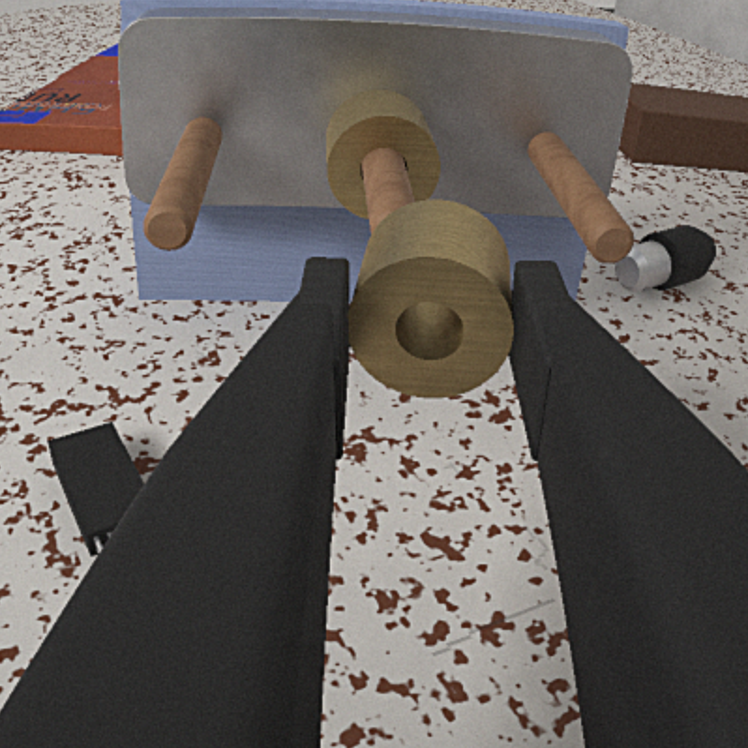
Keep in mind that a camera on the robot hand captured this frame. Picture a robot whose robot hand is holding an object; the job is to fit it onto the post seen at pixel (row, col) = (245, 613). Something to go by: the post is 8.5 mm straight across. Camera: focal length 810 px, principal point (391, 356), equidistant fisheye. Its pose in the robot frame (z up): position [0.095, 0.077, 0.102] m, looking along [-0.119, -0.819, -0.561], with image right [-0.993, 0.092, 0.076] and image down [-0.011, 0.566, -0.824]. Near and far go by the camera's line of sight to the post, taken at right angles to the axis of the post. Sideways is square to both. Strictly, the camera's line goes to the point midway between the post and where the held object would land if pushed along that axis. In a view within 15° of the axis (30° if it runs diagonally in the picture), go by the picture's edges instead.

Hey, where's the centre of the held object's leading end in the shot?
(436, 265)
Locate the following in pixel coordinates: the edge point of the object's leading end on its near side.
(403, 205)
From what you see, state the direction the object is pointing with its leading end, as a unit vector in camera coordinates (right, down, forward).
[0.10, -0.56, 0.82]
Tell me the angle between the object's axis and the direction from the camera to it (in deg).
28
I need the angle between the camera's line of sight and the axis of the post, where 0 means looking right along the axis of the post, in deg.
33
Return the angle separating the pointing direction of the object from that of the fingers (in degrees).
6
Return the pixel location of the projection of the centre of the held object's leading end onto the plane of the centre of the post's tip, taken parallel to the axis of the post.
(428, 235)
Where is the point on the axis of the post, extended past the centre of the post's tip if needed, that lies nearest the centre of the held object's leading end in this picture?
(633, 274)
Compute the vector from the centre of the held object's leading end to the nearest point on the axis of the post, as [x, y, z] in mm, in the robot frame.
[-32.7, 0.3, 0.0]
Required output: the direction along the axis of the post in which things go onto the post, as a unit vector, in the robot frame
[-0.01, -1.00, 0.00]
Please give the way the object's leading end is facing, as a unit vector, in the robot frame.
[-0.19, -0.98, 0.01]
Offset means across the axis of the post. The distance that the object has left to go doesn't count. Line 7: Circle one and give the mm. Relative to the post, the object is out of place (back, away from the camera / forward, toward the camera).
Forward, toward the camera, 18 mm
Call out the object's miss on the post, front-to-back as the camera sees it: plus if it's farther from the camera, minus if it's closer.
-18 mm
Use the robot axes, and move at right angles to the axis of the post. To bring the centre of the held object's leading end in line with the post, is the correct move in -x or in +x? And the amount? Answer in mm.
33 mm -x
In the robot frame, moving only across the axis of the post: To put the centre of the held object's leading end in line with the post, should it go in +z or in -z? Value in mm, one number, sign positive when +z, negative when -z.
0
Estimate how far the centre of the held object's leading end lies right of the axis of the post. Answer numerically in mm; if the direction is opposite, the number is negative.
-28
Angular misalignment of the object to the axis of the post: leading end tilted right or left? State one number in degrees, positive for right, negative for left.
9
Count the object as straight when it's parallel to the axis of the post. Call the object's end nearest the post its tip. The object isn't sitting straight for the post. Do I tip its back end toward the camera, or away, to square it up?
Away
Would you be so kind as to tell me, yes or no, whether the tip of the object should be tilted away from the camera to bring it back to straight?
No
